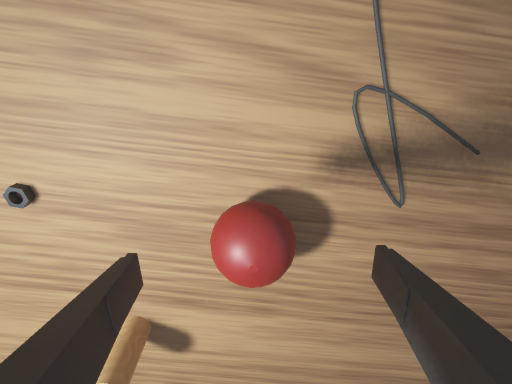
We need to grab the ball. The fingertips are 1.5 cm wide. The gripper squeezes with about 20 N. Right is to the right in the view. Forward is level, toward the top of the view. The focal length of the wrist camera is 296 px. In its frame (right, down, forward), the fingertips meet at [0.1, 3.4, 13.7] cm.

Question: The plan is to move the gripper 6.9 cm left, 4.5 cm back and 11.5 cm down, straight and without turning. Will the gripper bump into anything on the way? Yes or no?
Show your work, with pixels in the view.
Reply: Path of the gripper's tip: [257, 265] to [175, 231]
Height above the table: 14.4 cm to 2.9 cm
After 9.5 cm, a finger hits the ball at [265, 246].
Answer: Yes
